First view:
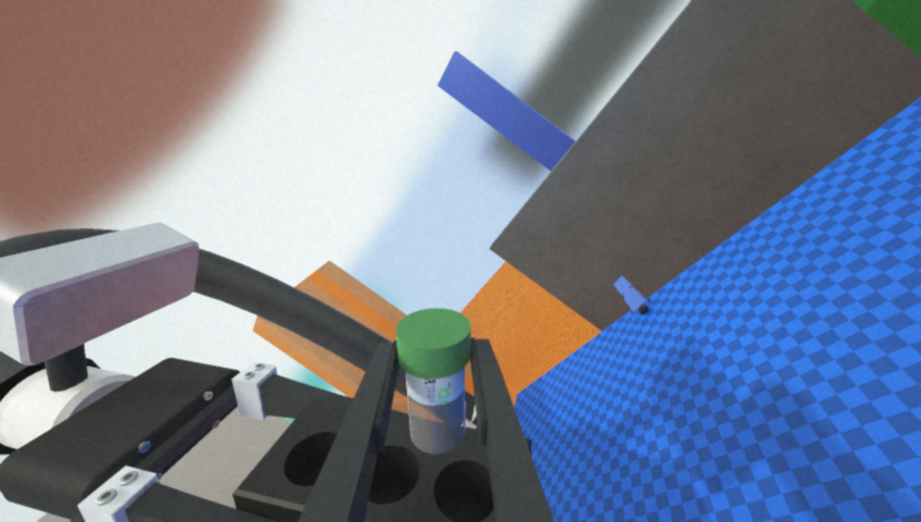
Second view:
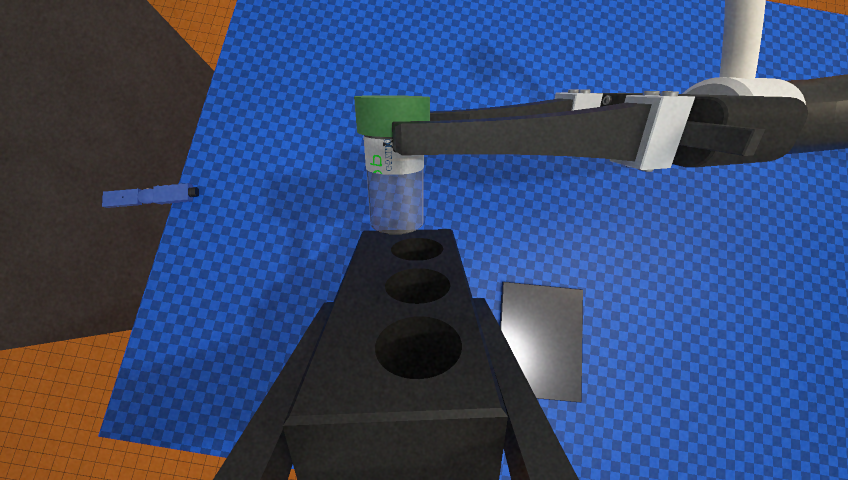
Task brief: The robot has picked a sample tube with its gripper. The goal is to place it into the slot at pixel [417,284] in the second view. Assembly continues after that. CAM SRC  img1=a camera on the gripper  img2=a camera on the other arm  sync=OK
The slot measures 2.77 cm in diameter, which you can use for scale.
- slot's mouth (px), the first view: (388, 472)
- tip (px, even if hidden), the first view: (438, 431)
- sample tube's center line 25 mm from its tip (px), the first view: (436, 385)
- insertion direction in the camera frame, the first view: [-0.04, 0.94, 0.34]
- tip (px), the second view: (397, 224)
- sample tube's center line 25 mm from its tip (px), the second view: (395, 170)
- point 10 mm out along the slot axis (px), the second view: (417, 263)
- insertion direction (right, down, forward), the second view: [0.00, 0.92, 0.39]
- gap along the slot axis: 19.7 mm
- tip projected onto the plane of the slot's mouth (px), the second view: (398, 262)
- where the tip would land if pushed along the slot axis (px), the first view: (437, 463)
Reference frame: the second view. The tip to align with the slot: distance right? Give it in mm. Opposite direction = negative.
+8.2
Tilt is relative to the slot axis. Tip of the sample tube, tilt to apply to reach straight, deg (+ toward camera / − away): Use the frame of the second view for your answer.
3°
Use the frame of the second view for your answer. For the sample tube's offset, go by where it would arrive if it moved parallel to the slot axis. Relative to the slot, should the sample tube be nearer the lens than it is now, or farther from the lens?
Nearer
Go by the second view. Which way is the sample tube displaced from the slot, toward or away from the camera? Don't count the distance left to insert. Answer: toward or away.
away
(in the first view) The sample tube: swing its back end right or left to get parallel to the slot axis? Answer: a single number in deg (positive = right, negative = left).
+3
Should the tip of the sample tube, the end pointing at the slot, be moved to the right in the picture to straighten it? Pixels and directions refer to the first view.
No
